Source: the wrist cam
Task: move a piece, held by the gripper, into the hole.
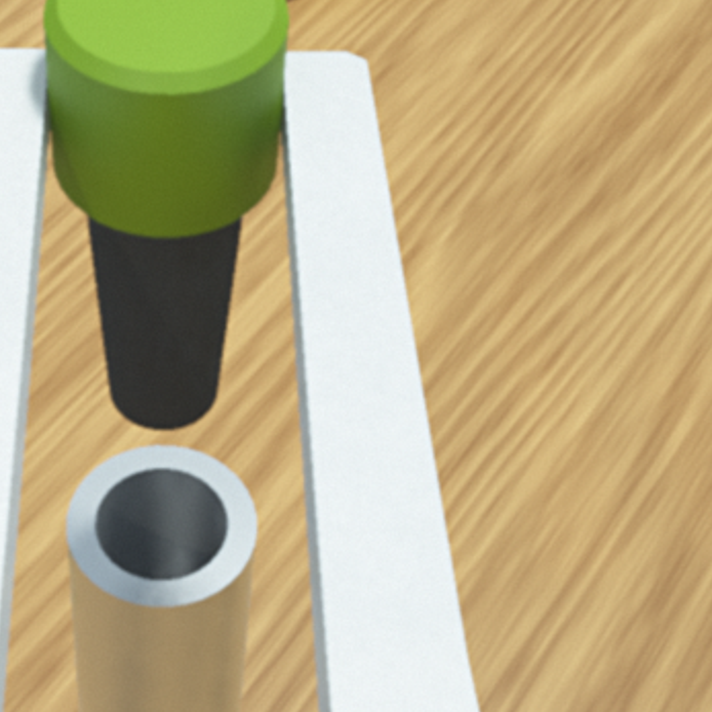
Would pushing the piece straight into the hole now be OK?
Yes. It's lined up and straight, so guide it straight in.

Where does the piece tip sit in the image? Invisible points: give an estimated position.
(163, 387)

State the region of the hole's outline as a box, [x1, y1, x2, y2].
[94, 467, 228, 580]

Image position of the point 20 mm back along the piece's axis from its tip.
(164, 229)

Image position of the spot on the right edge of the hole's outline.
(228, 523)

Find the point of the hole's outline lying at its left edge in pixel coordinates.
(94, 522)

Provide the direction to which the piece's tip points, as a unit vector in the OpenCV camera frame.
[-0.03, 0.69, 0.72]

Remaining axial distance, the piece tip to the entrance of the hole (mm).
21 mm

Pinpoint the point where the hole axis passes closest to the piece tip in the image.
(163, 387)

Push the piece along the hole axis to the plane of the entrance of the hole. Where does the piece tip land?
(162, 522)
